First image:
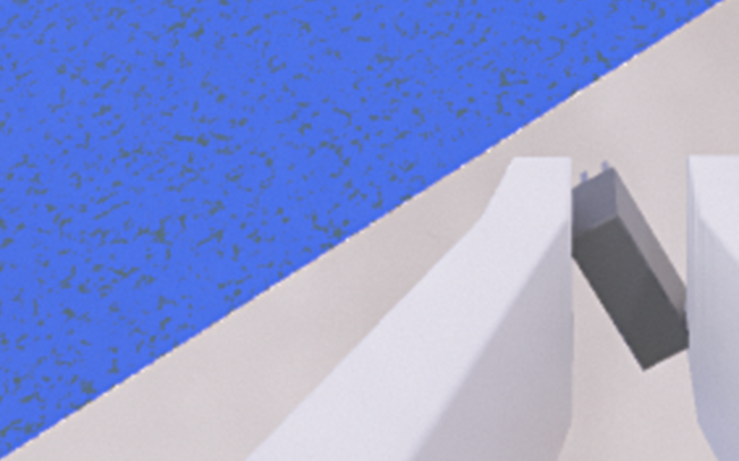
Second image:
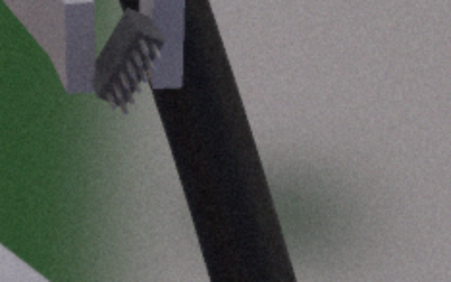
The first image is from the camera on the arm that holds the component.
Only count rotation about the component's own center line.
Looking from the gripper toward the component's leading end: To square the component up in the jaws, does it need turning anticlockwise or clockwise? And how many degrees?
clockwise, 29°
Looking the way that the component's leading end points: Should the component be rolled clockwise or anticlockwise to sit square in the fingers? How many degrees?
clockwise, 29°
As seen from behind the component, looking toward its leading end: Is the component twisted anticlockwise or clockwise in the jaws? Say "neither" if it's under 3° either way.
anticlockwise
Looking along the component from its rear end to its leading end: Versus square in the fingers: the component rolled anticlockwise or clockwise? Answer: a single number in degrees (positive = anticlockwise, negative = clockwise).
29
